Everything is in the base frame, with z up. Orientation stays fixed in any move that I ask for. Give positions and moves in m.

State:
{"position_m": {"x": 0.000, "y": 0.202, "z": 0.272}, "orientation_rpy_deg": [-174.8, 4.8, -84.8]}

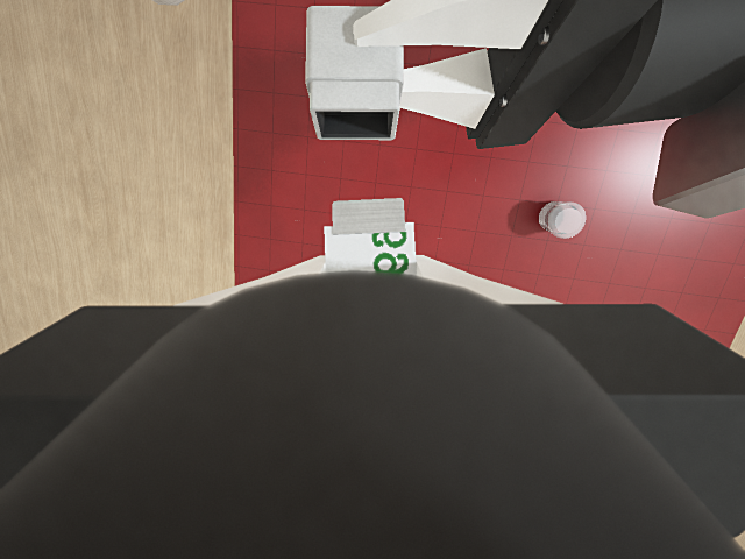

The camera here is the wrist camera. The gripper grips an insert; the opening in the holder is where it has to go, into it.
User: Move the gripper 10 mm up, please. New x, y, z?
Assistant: {"x": 0.000, "y": 0.202, "z": 0.282}
